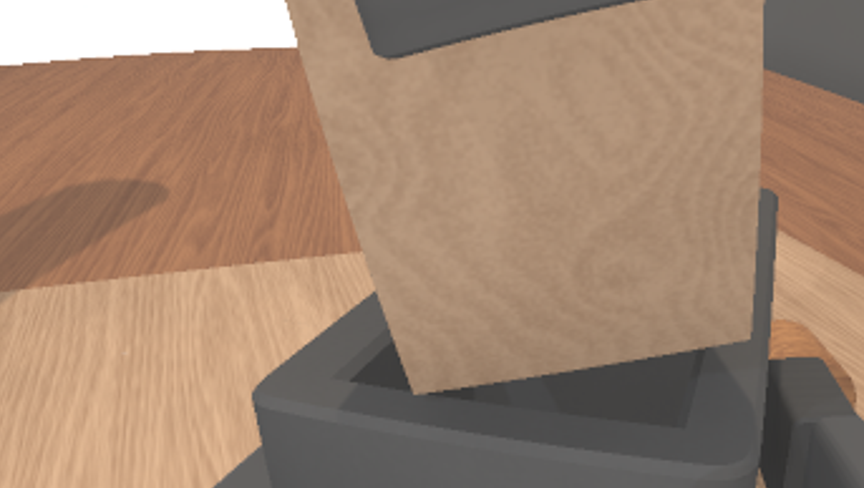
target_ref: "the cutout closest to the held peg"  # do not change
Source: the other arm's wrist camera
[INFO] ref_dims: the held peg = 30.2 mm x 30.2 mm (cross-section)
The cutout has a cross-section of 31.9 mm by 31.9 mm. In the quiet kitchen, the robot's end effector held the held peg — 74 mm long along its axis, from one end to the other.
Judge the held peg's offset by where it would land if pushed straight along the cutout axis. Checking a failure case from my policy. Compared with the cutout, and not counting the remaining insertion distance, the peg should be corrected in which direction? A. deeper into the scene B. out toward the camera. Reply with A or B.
A

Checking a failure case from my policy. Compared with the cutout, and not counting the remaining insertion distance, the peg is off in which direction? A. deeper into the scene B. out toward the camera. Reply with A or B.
B

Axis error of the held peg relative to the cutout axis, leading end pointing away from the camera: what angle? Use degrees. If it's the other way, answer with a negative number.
20

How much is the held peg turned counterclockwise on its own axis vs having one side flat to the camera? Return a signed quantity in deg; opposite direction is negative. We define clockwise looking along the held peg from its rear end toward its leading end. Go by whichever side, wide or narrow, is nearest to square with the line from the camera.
1

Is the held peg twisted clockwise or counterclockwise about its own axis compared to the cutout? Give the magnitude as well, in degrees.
21 degrees counterclockwise

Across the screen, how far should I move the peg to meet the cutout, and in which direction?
1.7 mm to the left

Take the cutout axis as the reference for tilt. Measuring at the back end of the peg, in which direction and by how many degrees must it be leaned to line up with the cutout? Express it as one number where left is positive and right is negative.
-6°

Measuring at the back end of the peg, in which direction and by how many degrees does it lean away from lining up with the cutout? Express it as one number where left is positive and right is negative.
+6°
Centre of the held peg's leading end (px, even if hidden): (564, 265)
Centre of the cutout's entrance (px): (548, 327)
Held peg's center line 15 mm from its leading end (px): (545, 139)
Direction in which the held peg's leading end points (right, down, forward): [0.10, 0.77, 0.64]
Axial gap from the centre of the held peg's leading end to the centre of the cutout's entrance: 7.5 mm
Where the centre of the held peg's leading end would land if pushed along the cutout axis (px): (564, 332)
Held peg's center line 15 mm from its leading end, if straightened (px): (562, 119)
